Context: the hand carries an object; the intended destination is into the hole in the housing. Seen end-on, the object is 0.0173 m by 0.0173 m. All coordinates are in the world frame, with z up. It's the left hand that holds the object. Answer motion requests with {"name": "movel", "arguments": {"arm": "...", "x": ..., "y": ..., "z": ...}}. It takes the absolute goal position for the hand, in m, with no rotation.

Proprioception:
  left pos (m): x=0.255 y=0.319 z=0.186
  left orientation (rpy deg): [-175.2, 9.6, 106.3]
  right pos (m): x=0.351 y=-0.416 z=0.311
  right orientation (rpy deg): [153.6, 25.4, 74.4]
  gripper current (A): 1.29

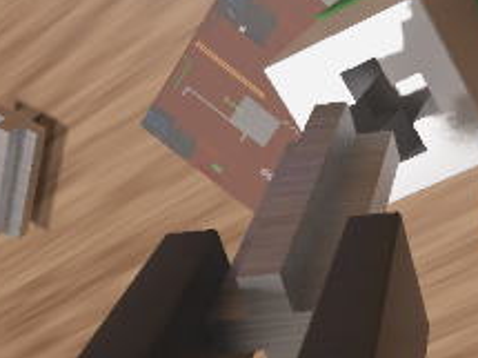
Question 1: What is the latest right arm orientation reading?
[153.6, 25.4, 74.4]

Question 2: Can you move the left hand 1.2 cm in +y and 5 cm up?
{"name": "movel", "arguments": {"arm": "left", "x": 0.255, "y": 0.331, "z": 0.236}}
